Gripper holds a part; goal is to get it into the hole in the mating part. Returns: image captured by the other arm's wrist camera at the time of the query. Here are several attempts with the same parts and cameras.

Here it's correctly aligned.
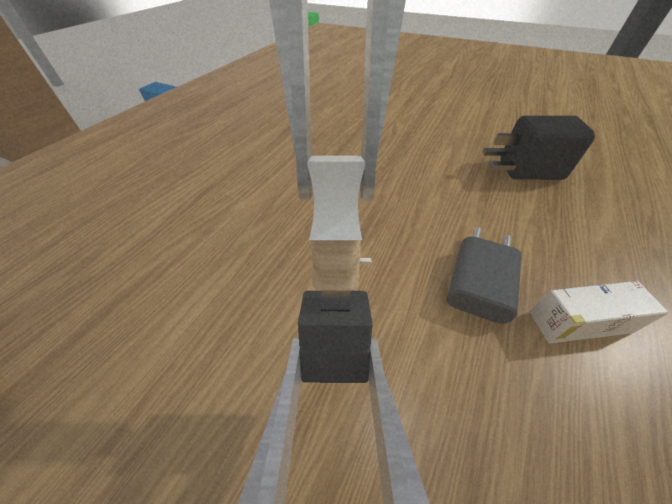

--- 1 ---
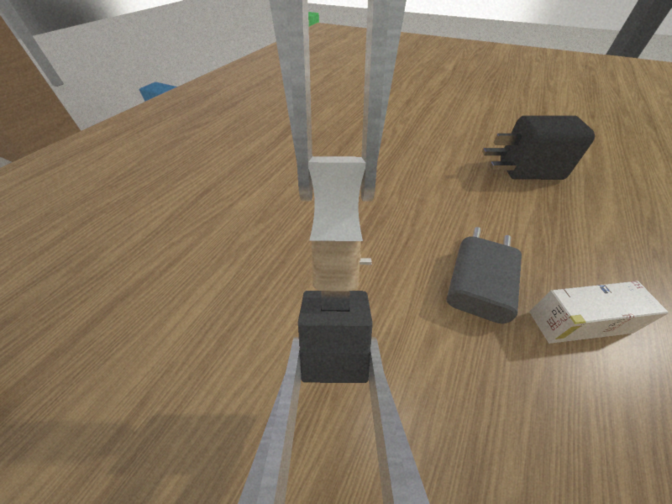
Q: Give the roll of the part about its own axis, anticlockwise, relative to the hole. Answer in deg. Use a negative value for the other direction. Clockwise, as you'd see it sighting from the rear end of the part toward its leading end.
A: 0
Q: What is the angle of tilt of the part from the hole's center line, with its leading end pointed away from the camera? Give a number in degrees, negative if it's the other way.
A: 0
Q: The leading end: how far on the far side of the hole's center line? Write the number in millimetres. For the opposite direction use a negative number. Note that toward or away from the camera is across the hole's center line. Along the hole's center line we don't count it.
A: 0
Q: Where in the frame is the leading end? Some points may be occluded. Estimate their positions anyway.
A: (335, 305)
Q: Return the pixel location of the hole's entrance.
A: (335, 305)
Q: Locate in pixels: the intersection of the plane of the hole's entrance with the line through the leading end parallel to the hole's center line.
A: (335, 305)
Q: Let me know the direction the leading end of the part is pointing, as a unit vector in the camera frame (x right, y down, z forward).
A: [-0.01, 0.90, 0.43]
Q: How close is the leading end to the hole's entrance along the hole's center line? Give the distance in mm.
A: 0 mm
